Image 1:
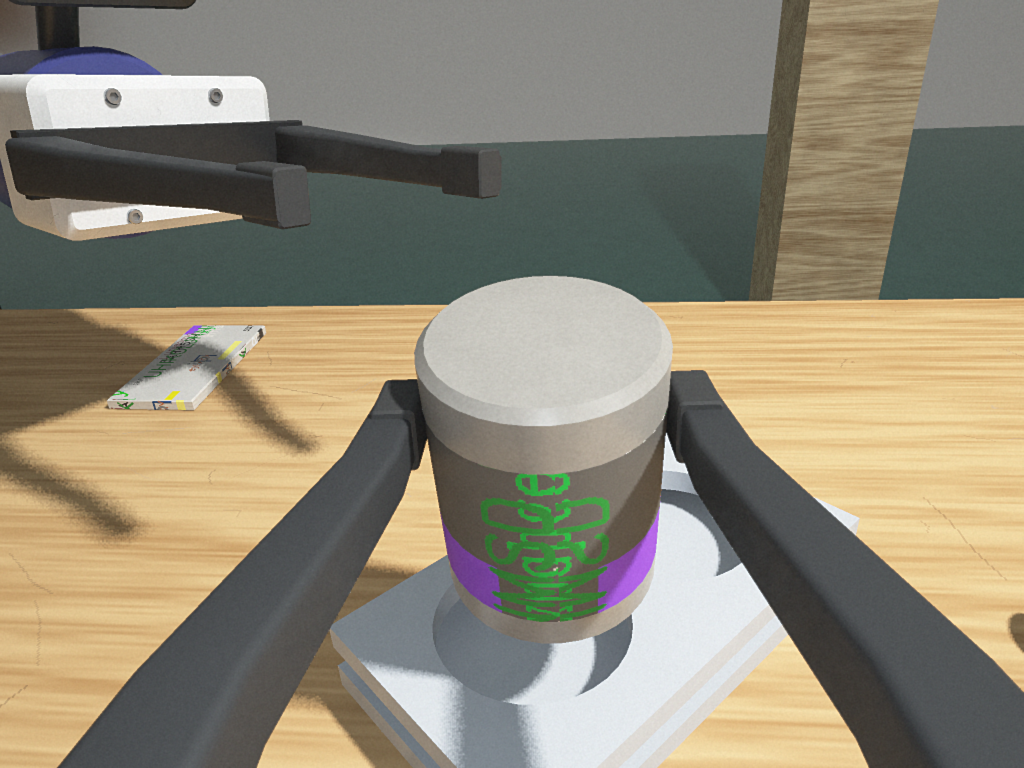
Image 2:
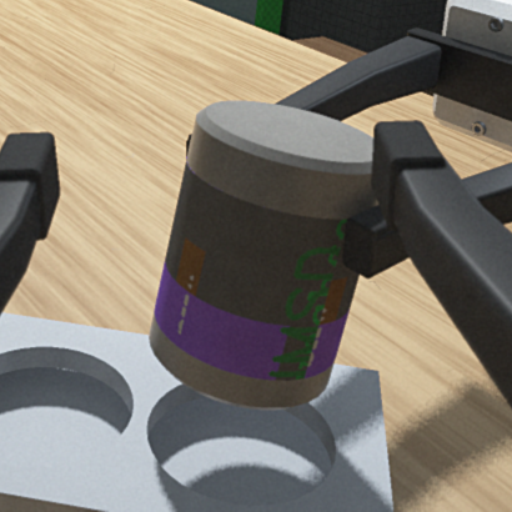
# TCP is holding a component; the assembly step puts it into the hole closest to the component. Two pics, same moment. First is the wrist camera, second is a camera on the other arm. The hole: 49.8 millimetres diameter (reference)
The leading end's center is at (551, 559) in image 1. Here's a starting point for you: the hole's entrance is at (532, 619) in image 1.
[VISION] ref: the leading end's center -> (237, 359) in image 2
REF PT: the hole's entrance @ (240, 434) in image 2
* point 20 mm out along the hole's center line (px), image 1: (529, 557)
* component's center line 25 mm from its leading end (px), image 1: (548, 483)
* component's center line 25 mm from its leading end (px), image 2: (258, 272)
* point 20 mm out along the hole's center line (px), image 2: (249, 370)
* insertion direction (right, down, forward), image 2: [-0.08, 0.93, 0.37]
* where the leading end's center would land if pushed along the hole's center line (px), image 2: (229, 421)
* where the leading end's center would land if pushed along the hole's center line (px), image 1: (553, 621)
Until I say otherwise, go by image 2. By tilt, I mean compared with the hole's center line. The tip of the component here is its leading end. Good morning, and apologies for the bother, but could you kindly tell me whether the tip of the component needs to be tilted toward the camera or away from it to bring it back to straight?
Away
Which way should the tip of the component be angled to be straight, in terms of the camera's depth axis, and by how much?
Away from the camera, 6°
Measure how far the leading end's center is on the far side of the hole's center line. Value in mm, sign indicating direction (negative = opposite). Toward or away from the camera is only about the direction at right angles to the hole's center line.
4
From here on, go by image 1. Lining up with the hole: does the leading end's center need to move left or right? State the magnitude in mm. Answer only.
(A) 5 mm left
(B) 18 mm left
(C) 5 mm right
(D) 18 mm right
A
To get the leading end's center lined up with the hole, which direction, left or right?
left
